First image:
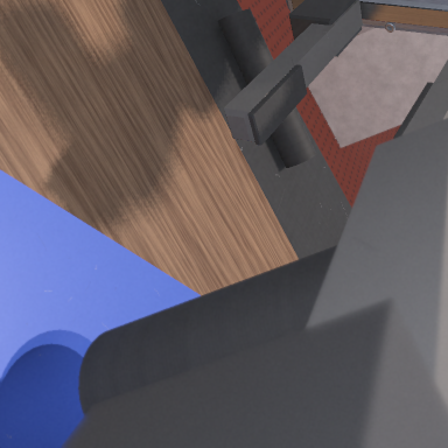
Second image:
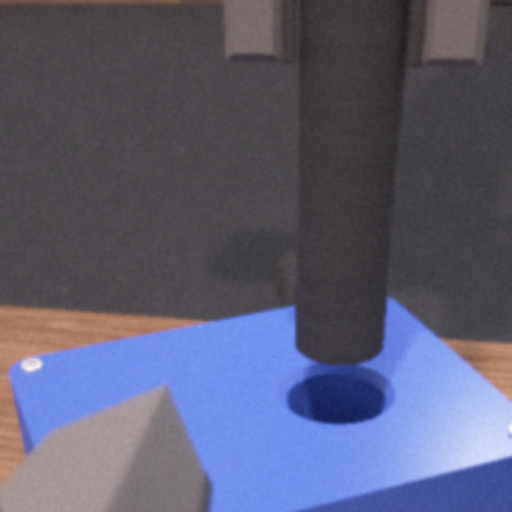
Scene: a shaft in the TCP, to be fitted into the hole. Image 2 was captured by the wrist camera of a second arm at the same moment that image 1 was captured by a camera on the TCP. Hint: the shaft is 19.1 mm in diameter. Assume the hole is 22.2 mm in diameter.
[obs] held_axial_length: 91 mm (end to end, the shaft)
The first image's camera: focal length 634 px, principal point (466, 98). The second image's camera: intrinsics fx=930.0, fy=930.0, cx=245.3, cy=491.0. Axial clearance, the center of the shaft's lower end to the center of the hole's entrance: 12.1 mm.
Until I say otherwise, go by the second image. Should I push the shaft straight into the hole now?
Yes. It's lined up and straight, so guide it straight in.
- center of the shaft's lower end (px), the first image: (122, 384)
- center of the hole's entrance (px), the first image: (62, 405)
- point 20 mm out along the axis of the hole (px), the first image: (163, 369)
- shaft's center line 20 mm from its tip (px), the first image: (226, 347)
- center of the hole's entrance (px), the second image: (336, 392)
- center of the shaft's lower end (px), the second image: (339, 343)
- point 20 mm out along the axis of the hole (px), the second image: (340, 309)
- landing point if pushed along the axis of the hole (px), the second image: (336, 391)
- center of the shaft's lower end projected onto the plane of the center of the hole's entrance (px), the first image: (62, 406)
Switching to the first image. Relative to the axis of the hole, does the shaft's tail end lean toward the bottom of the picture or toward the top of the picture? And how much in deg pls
0 deg
